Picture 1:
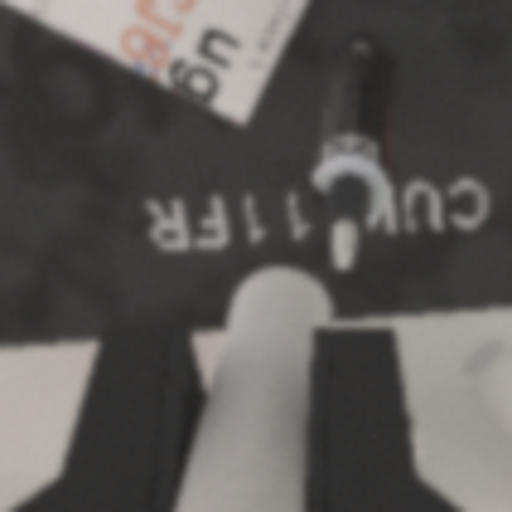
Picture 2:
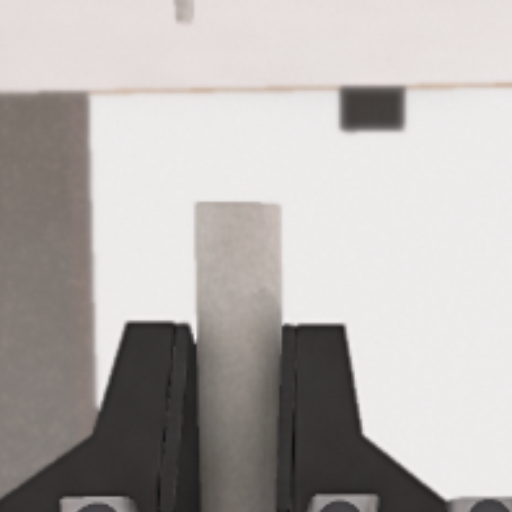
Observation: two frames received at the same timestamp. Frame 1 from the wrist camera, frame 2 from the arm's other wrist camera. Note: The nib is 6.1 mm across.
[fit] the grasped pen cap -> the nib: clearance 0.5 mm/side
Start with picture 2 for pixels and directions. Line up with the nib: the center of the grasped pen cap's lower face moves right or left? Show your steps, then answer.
Leading end at (237, 203), nib at (184, 23)
Gap along the axis ≈ 19.2 mm
Pushed straight on, it lands at (236, 32)
Its miss has a component of 52.1 px right
Scale that way ≈ 9.34 px/mm
Offset = 52.1 / 9.34 = 5.6 mm
So: Left
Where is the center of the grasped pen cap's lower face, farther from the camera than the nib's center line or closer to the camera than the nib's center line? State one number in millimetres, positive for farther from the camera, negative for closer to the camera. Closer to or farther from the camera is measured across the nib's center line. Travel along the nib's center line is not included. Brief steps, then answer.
Picture 2: leading end at (237, 203), nib at (184, 23)
Picture 1: leading end at (283, 310), nib at (342, 260)
Let g be the gap along the axis, d the offset away from picture 2's camera, and s the offset to the right in picture 2
s ≈ 5.6 mm
In picture 2 it looks 19.2 mm out along the axis: 0.98 g + 0.2 d = 19.2
In picture 1 it looks 5.8 mm out along the axis: 0.42 g - 0.91 d - 0.02 s = 5.8
Solving: g = 19.1 mm, d = 2.3 mm
So: +2.3
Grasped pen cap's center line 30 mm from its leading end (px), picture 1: (250, 472)
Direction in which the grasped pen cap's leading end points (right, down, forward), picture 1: [-0.10, -0.49, 0.86]
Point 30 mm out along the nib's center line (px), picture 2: (188, 298)
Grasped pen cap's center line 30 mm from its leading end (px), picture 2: (242, 458)
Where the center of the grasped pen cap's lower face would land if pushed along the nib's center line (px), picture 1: (296, 235)
